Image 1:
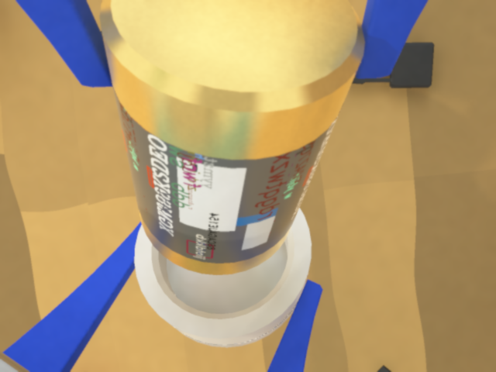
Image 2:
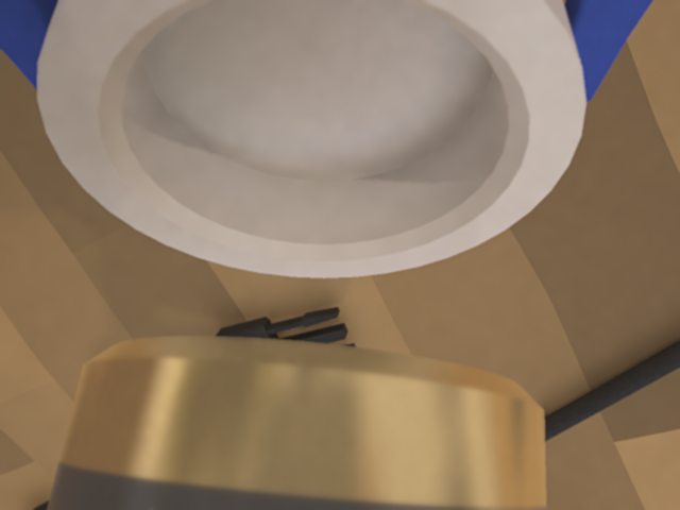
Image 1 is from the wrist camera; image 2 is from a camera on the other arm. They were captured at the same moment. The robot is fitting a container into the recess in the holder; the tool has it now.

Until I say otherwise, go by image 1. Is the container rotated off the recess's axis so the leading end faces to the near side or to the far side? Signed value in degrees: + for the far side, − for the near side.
-3

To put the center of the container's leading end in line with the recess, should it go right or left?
left

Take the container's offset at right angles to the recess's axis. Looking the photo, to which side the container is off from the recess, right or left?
Right

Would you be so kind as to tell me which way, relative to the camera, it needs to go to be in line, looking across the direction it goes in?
Toward the camera

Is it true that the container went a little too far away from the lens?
Yes

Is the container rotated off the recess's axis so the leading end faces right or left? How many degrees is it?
left, 11°

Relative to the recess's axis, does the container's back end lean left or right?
right

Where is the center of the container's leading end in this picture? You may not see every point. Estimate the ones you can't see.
(217, 205)

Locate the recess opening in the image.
(222, 245)

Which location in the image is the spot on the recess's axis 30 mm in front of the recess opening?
(211, 209)

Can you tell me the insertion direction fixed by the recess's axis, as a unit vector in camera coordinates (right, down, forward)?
[0.04, 0.47, 0.88]

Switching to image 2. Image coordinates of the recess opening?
(318, 163)

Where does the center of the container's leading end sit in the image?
(318, 377)

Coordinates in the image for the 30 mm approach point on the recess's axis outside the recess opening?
(311, 410)

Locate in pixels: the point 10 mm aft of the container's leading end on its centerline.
(307, 479)

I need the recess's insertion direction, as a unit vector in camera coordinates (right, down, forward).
[-0.01, -0.87, 0.49]

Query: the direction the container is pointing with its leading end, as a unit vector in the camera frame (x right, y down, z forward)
[0.09, -0.94, 0.33]

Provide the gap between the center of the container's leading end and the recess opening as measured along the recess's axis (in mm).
26 mm

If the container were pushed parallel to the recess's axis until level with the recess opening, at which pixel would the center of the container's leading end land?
(322, 180)

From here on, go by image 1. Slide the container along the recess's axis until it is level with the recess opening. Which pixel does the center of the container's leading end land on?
(226, 236)
